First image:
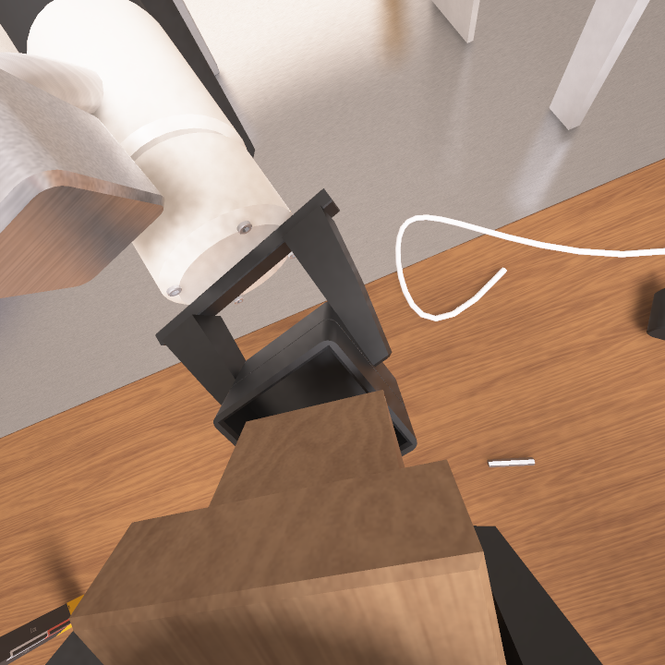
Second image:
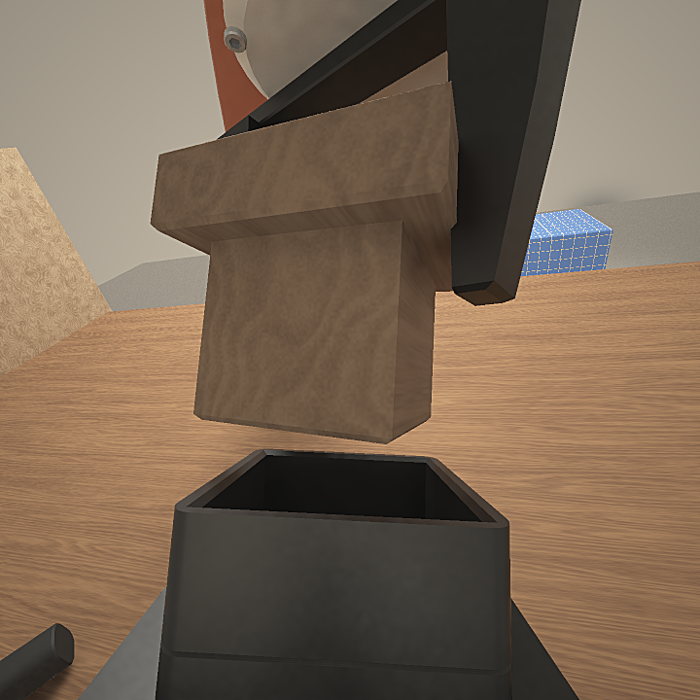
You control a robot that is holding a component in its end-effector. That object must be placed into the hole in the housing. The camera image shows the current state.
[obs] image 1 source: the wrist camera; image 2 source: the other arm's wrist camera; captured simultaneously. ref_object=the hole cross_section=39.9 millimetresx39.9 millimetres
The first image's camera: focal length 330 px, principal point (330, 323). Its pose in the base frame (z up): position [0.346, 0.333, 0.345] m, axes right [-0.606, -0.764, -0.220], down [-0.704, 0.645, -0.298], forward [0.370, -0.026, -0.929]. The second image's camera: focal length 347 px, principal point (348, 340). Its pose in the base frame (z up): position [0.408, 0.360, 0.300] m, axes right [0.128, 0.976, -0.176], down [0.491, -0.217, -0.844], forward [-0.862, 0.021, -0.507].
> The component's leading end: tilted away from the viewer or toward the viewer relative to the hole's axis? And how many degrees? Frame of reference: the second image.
Away, 1°
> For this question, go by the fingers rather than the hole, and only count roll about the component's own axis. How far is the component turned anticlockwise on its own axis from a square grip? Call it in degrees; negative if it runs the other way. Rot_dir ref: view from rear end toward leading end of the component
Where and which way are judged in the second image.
17
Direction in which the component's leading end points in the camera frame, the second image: [-0.06, 0.99, -0.10]
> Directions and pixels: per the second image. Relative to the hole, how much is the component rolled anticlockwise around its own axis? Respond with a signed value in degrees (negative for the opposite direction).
-21
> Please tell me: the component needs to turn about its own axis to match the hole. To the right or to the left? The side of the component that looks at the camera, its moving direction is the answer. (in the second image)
Right
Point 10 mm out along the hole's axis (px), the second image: (346, 422)
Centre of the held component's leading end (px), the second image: (328, 420)
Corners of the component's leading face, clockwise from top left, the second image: (201, 419), (297, 408), (425, 421), (386, 444)
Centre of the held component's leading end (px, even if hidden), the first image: (333, 458)
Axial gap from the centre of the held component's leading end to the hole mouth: 9.8 mm
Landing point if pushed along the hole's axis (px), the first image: (333, 434)
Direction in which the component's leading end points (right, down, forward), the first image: [0.04, -0.35, 0.94]
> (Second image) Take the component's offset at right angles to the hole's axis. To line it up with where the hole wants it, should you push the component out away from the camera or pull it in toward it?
Pull in
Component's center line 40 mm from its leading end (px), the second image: (340, 235)
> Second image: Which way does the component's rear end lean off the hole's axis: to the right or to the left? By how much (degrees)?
Right, 1°
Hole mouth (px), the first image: (316, 433)
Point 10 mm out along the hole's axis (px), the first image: (314, 458)
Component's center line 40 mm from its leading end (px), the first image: (325, 641)
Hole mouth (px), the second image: (344, 474)
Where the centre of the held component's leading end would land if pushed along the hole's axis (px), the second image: (325, 469)
